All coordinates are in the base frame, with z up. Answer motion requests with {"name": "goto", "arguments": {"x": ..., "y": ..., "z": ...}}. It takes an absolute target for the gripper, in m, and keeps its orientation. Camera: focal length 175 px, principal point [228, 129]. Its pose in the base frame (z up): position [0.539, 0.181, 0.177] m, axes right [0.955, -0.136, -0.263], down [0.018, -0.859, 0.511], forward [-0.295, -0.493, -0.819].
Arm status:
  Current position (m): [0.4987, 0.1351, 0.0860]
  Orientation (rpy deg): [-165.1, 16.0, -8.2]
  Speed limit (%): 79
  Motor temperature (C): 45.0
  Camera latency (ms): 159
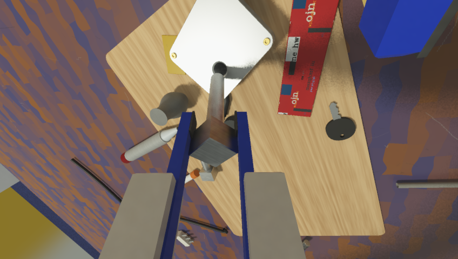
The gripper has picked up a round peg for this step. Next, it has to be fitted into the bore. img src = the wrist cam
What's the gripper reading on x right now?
0.4987
